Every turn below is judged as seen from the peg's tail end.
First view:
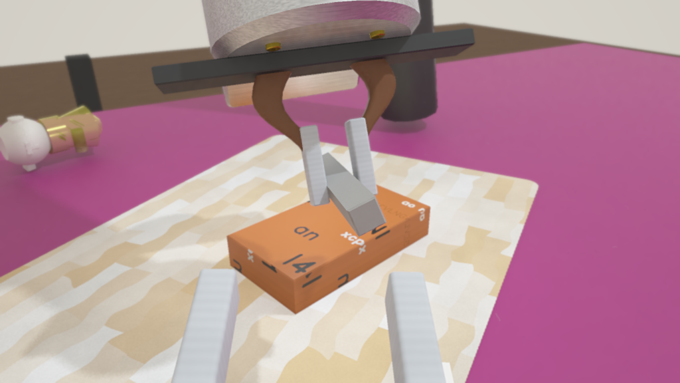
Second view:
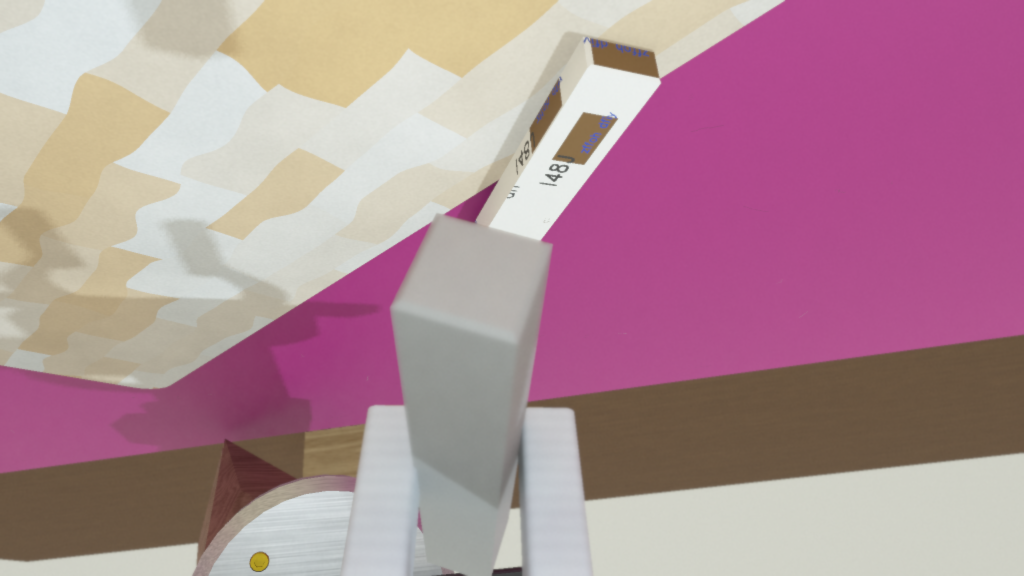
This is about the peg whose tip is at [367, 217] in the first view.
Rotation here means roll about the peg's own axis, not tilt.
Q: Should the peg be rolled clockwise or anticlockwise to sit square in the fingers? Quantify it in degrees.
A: anticlockwise, 17 degrees
